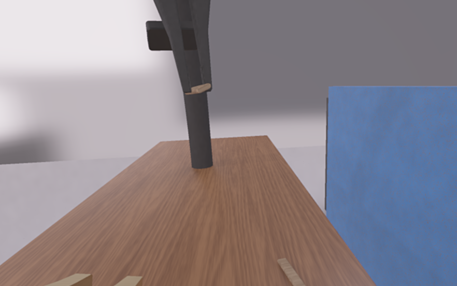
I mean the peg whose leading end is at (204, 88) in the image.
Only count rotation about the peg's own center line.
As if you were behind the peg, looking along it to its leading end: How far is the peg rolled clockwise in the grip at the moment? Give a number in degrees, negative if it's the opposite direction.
+21
